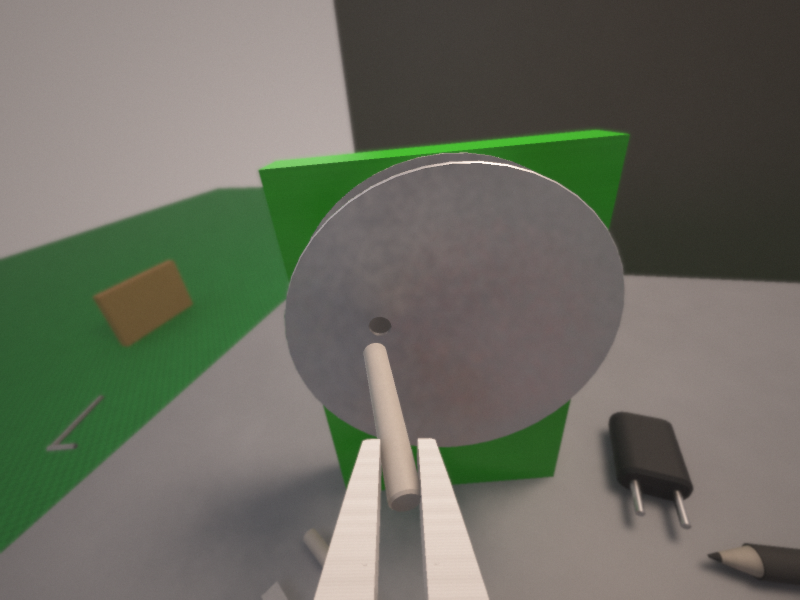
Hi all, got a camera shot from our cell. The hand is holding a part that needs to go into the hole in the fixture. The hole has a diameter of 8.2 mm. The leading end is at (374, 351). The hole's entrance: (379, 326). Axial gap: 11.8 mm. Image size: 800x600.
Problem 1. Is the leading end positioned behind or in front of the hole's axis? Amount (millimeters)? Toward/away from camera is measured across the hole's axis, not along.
behind, 2 mm
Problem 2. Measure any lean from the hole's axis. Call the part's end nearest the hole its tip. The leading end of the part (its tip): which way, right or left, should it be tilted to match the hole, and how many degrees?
Right, 10°
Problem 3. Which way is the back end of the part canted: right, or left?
It's canted right.
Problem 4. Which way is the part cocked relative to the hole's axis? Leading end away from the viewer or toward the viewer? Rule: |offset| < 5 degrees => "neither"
neither
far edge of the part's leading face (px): (374, 358)
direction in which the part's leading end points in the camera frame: [-0.19, -0.50, 0.84]
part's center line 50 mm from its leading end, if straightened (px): (366, 501)
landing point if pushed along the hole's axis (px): (375, 330)
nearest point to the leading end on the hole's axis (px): (379, 346)
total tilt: 10 degrees
